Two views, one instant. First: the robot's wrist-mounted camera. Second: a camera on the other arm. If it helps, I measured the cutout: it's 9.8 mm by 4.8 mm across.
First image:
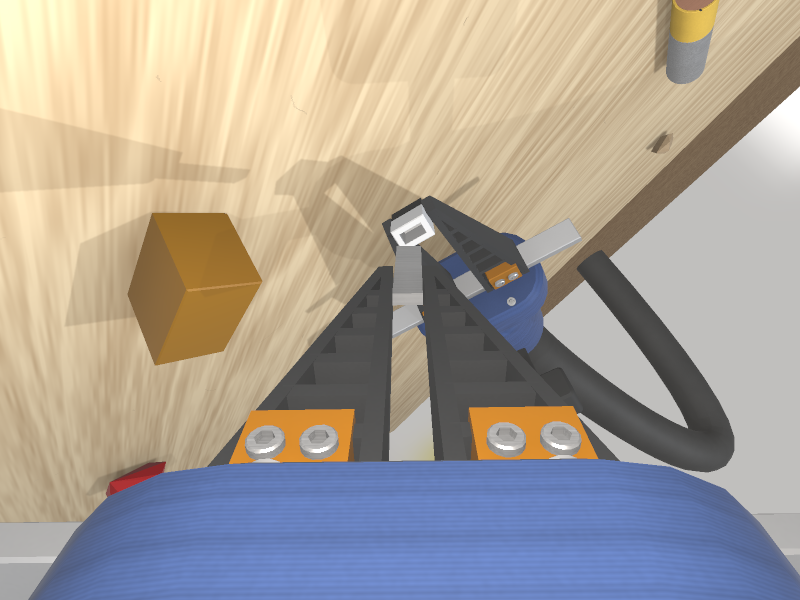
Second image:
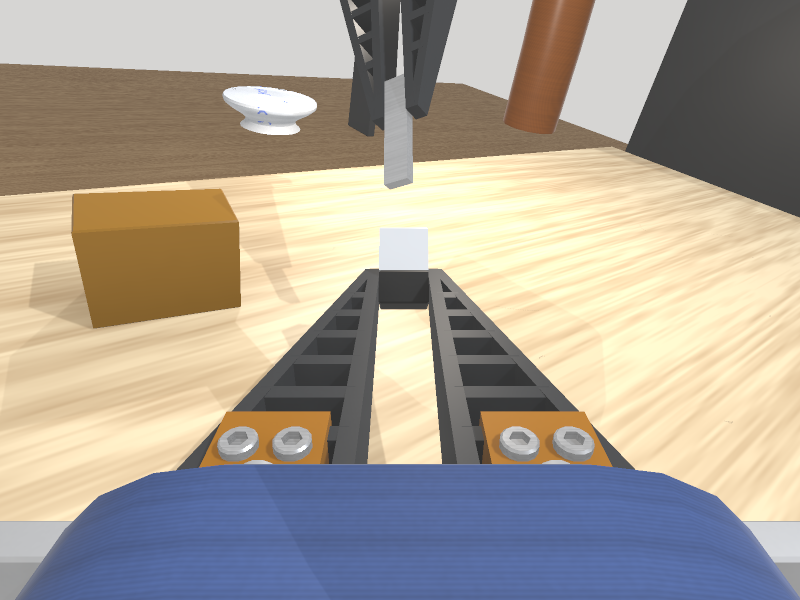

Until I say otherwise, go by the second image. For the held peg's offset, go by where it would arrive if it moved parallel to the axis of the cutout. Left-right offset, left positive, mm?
2 mm
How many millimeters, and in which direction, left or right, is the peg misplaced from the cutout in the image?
2 mm, left
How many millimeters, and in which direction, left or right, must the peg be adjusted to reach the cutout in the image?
2 mm, right
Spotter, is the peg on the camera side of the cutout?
No
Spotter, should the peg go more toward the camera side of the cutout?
Yes
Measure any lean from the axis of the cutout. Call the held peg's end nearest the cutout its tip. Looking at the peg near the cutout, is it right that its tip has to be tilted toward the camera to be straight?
No
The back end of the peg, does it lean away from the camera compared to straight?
Yes
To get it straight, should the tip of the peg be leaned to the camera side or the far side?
Lean it 2° to the far side.
